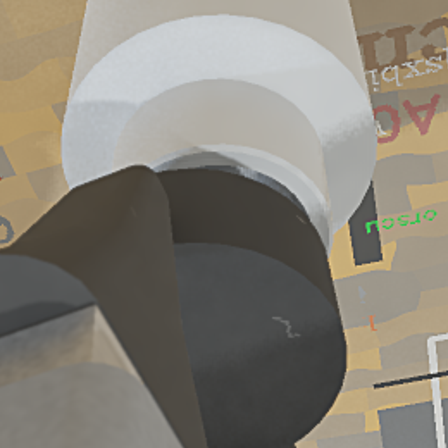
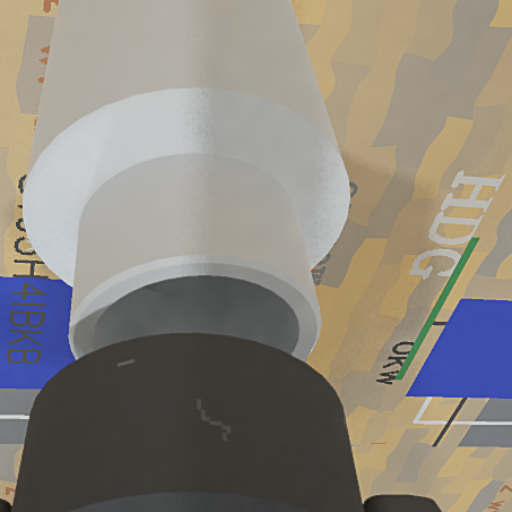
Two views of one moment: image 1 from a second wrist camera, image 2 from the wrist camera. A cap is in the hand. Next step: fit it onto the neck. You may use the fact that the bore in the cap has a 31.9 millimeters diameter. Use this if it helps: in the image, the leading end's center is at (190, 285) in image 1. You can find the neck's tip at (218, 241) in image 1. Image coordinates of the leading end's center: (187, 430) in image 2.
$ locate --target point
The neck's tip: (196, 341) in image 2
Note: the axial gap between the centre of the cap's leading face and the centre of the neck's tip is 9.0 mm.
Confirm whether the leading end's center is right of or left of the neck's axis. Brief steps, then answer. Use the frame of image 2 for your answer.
Leading end at (187, 430), neck at (196, 341)
Gap along the axis ≈ 9.0 mm
Pushed straight on, it lands at (183, 357)
Its miss has a component of 13.4 px left
Scale that way ≈ 8.27 px/mm
Offset = 13.4 / 8.27 = 1.6 mm
Answer: left
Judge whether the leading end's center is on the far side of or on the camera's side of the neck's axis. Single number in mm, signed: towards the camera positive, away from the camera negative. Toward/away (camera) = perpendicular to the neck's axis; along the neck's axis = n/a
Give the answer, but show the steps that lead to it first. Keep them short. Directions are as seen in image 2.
Image 2: leading end at (187, 430), neck at (196, 341)
Image 1: leading end at (190, 285), neck at (218, 241)
Let g be the gap along the axis, d the offset away from image 2's camera, and s the offset to the right in image 2
s ≈ -1.6 mm
In image 2 it looks 9.3 mm out along the axis: 0.84 g + 0.54 d + 0.01 s = 9.3
In image 1 it looks -3.6 mm across the axis (right is positive): -0.92 d + 0.4 s = -3.6
Solving: g = 9.0 mm, d = 3.2 mm
Answer: -3.2
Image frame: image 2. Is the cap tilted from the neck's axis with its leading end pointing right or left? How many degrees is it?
right, 2°
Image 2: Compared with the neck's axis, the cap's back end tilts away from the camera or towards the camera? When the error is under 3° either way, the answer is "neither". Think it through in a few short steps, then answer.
If it were straight, the cap would be seen about 64° from end-on
It's seen about 60° from end-on
Its back end leans 64 - 60 = 4° towards the camera, so its leading end points away from the camera
Answer: towards
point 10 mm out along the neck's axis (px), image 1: (218, 292)
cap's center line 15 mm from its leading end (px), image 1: (193, 366)
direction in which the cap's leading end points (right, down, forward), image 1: [0.00, -0.57, 0.82]
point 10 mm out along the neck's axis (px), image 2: (201, 424)
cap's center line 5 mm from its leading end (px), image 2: (187, 476)
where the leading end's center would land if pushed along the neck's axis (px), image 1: (191, 240)
